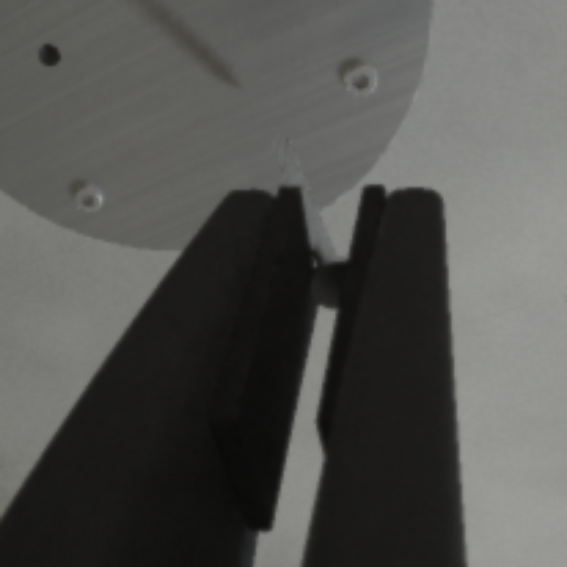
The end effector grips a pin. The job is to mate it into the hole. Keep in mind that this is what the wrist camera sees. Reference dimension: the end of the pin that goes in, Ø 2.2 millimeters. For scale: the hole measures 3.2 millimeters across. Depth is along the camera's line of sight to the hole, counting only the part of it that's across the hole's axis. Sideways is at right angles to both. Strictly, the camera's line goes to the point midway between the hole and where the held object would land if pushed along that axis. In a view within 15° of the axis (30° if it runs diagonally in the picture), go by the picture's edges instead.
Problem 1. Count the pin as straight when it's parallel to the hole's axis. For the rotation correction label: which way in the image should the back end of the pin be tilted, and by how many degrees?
Left, 8°
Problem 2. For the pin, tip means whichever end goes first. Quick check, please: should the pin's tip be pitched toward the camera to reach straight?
Yes
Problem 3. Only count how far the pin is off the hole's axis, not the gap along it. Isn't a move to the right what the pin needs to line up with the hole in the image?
No
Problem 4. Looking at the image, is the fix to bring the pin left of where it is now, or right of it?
The fix is to bring it left.
